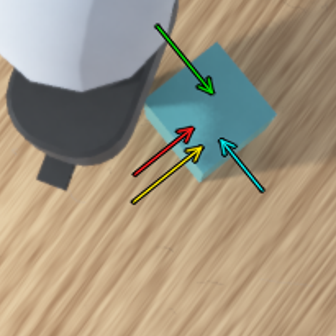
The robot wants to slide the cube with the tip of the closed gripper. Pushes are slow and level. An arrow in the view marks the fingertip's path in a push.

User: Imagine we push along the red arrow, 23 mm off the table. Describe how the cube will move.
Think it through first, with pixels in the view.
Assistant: The push goes from (134, 174) to (192, 128).
In the view, it goes mostly right.
The center of mass is at (207, 115).
The push's line passes through the center of mass.
Pushing right, through the center of mass, slides it with almost no turn.
Answer: It slides along with almost no turn.
